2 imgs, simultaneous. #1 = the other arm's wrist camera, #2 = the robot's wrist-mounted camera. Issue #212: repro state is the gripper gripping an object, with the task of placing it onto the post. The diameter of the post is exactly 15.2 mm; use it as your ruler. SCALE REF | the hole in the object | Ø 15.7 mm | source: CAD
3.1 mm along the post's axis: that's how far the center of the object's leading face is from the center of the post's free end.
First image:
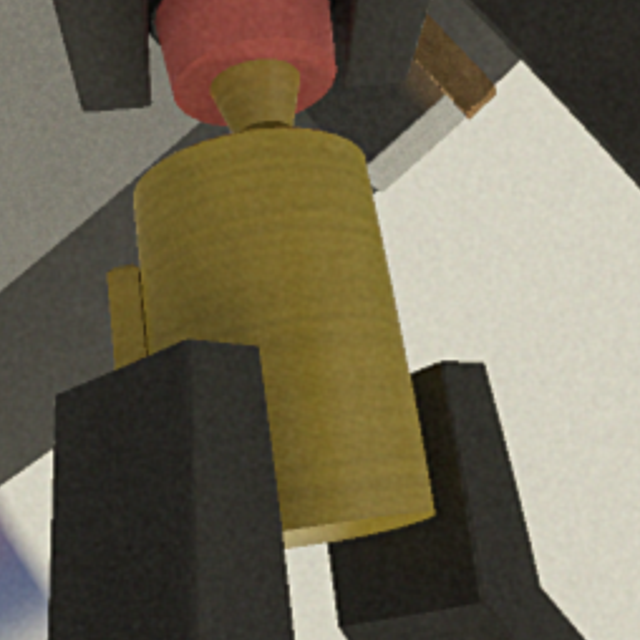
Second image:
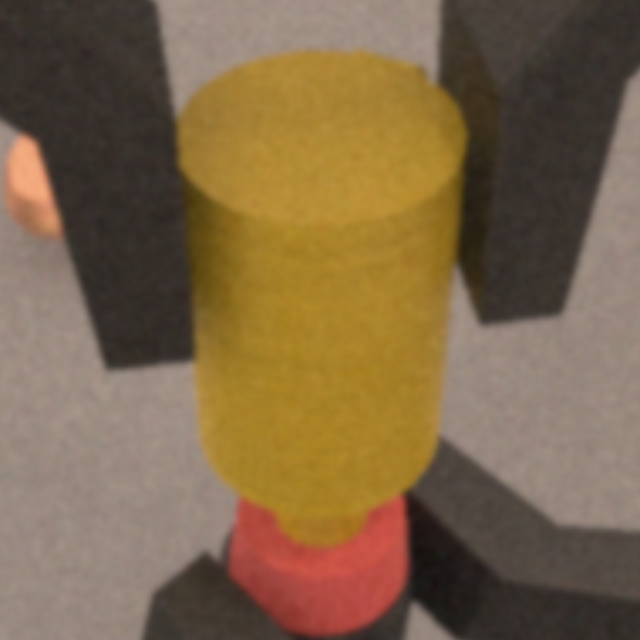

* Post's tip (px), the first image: (264, 135)
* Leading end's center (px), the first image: (249, 182)
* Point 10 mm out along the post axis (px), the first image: (283, 249)
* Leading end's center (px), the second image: (319, 424)
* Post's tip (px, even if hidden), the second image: (323, 473)
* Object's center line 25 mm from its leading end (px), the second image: (319, 172)
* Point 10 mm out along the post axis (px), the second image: (327, 388)
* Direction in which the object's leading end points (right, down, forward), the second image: [0.09, 0.75, 0.65]
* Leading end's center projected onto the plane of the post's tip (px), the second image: (317, 449)
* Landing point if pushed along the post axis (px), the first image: (244, 148)

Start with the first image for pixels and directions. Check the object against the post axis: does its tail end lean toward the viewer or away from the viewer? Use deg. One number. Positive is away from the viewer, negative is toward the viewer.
+1

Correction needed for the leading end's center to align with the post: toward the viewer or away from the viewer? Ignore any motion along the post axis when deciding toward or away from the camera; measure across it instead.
Toward

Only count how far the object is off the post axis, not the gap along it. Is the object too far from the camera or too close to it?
Too far from the camera, by 1.7 mm.

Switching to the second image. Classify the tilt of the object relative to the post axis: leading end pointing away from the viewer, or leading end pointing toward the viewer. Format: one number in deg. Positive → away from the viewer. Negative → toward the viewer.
0
